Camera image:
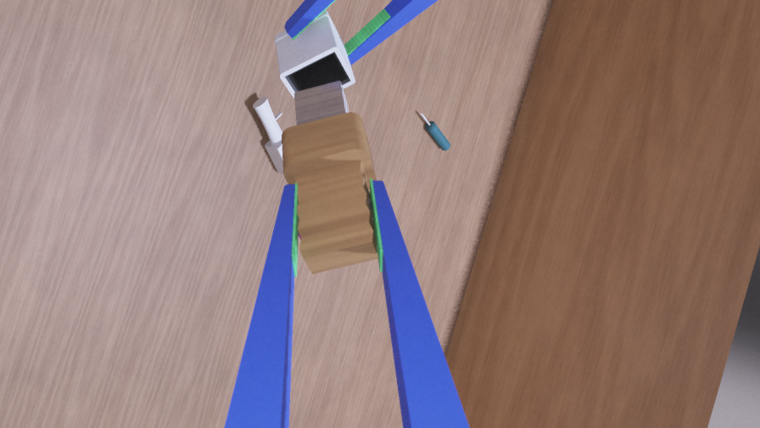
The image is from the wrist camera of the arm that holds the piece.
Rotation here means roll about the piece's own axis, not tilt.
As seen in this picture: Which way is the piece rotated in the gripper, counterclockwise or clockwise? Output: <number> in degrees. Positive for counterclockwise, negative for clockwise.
13
